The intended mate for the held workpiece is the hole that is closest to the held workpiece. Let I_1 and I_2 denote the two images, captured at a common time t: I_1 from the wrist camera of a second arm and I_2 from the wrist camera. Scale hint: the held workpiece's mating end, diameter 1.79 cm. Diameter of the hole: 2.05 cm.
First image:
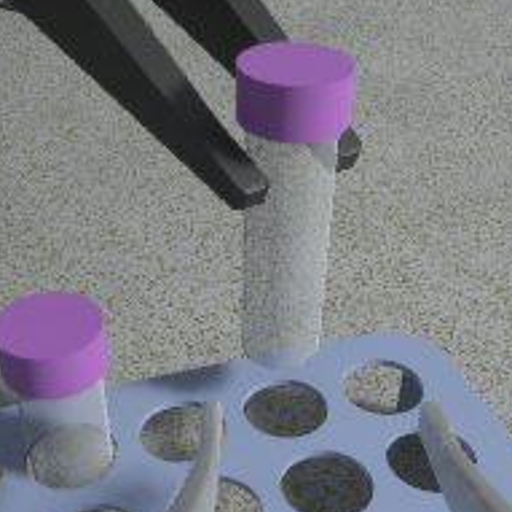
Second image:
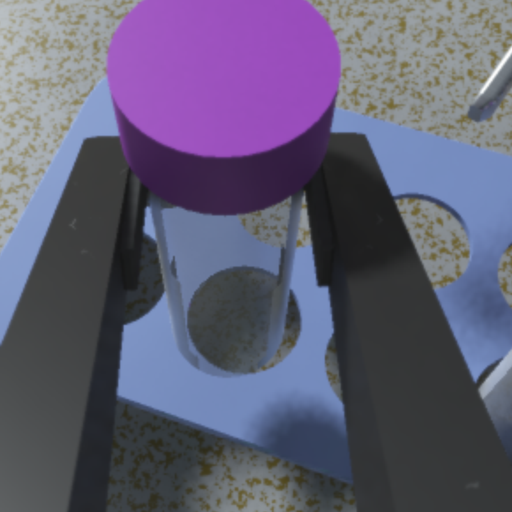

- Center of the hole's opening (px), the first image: (285, 407)
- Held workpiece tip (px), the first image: (279, 347)
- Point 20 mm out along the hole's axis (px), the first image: (289, 341)
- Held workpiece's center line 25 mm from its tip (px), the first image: (284, 255)
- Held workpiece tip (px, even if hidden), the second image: (228, 325)
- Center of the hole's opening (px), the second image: (244, 318)
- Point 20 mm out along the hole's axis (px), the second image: (245, 269)
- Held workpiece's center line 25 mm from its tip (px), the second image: (227, 255)
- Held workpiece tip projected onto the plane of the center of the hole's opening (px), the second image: (228, 352)
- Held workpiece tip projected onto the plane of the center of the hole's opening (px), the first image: (277, 388)

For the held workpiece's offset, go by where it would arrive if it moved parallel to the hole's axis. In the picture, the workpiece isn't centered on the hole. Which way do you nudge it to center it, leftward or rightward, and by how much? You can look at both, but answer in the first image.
Rightward, 2.3 mm

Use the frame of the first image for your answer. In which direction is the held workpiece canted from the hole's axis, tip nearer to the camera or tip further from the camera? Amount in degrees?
0.0 degrees

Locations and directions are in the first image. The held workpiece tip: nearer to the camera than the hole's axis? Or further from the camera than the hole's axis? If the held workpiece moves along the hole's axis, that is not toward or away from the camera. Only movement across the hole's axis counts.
Further

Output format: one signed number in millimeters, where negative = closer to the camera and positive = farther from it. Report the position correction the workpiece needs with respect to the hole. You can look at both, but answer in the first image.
-6.6
